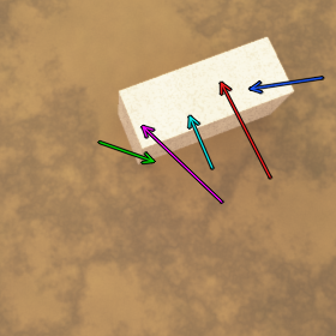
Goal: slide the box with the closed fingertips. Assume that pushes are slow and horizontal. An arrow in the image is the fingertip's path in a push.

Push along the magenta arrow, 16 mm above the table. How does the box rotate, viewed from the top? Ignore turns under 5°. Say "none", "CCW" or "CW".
CW
